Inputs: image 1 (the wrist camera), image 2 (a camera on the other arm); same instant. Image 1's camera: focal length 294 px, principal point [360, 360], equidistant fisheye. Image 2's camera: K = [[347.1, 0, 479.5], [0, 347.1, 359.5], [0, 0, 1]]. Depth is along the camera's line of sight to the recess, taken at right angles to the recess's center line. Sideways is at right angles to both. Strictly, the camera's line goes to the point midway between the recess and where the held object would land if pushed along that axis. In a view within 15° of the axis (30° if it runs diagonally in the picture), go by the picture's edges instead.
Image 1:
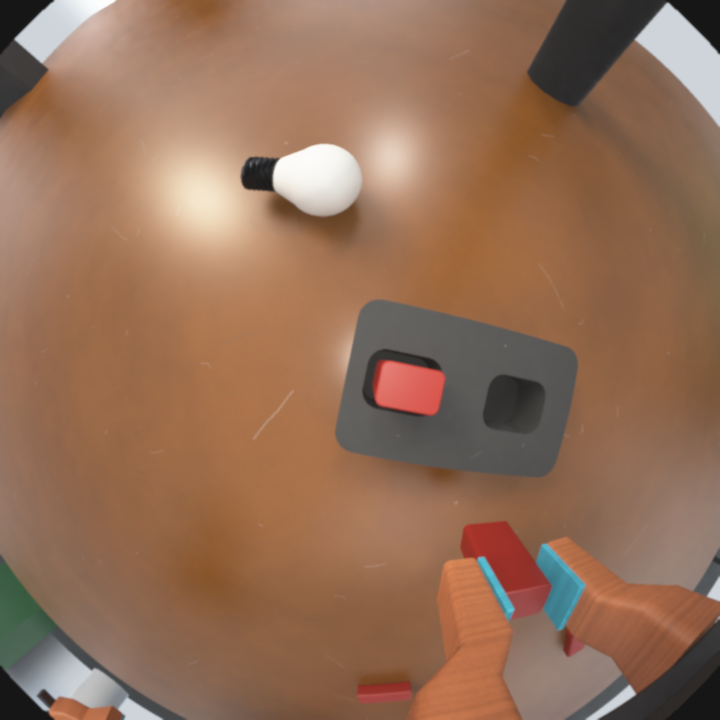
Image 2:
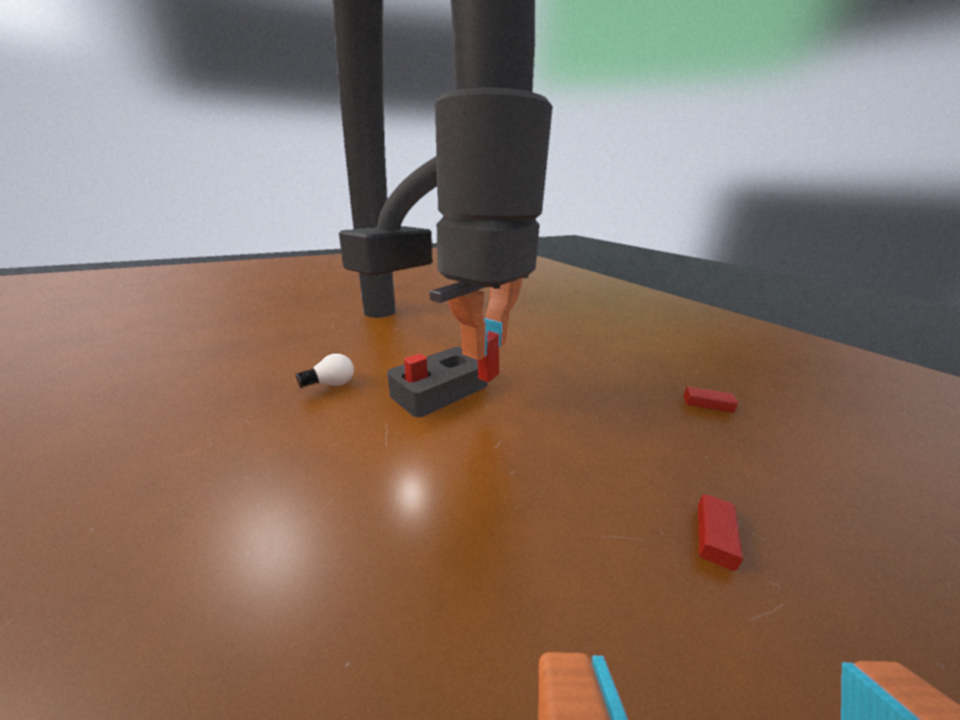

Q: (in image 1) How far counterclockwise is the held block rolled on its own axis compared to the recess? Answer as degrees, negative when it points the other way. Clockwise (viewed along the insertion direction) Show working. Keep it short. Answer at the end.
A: Across its tip, its midline runs from [461, 537] to [505, 533]
Matched to the recess, that would run from [462, 534] to [504, 537]
So it's rolled about 11° counterclockwise
Answer: +11
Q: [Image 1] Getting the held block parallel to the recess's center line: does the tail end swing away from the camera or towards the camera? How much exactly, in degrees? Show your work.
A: If it were straight, the held block would be seen about 42° from end-on
It's seen about 38° from end-on
Its tail end leans 42 - 38 = 4° towards the camera, so its tip points away from the camera
Answer: Away, 4°
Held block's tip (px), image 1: [484, 535]
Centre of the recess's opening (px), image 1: [516, 405]
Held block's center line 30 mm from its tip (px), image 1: [514, 595]
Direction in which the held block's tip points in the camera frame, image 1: [0.11, 0.02, 0.99]
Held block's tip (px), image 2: [489, 375]
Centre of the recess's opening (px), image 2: [453, 361]
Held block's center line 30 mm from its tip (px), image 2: [487, 340]
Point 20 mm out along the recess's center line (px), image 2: [453, 339]
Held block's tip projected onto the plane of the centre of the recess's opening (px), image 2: [488, 381]
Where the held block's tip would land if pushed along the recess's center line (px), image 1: [479, 528]
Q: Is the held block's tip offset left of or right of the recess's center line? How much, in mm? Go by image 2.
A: Right, 29.0 mm
